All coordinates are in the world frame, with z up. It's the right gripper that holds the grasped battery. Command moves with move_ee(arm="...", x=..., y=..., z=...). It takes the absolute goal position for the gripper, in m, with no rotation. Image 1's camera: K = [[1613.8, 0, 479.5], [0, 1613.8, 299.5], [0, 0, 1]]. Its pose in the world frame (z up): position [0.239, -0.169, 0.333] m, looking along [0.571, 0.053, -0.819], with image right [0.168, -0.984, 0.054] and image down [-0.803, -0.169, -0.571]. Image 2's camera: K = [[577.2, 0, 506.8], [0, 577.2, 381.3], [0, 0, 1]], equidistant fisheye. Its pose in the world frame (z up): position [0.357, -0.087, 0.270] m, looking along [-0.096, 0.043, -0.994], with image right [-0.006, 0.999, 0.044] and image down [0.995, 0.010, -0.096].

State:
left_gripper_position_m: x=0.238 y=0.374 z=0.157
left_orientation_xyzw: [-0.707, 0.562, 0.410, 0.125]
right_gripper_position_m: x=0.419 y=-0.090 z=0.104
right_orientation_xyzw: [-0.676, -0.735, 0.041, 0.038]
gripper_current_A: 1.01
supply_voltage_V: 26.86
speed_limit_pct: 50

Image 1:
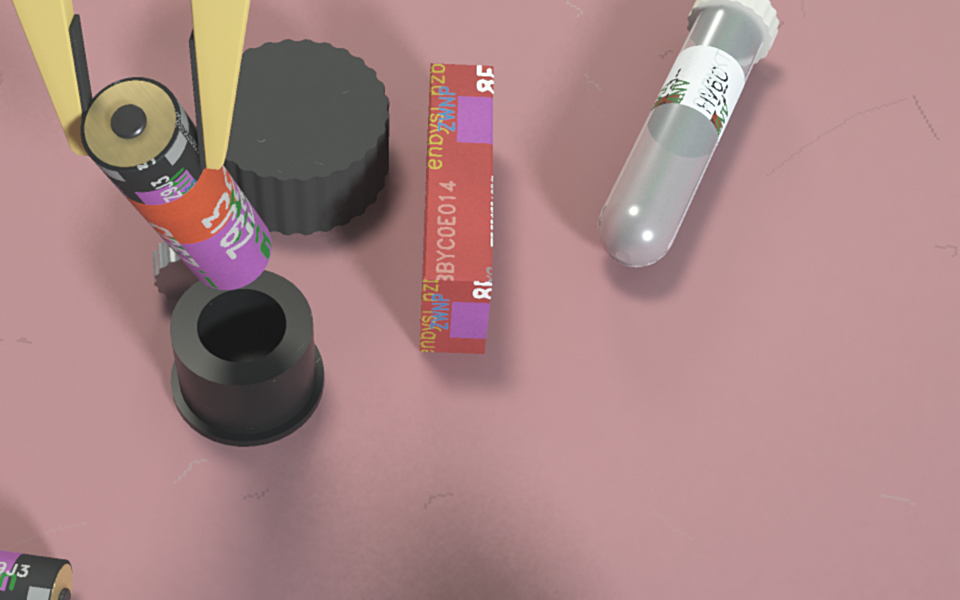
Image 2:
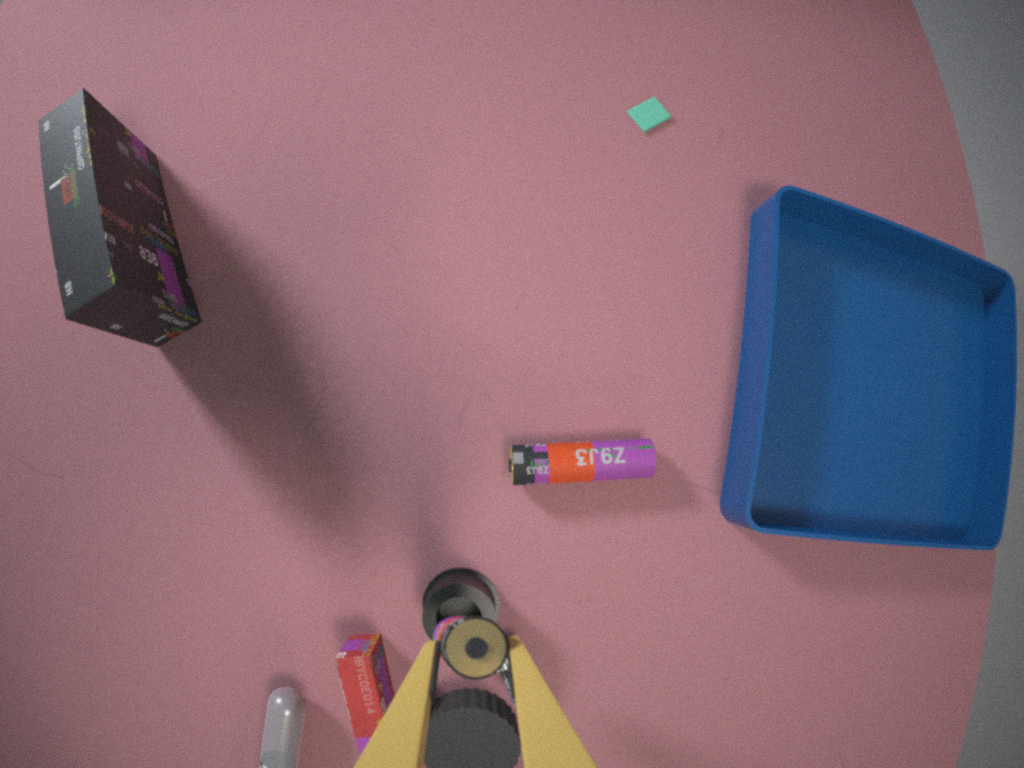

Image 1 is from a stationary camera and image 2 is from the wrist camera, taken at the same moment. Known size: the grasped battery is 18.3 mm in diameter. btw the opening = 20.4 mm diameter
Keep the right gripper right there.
move_ee(arm="right", x=0.419, y=-0.090, z=0.104)

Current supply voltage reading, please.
26.86 V
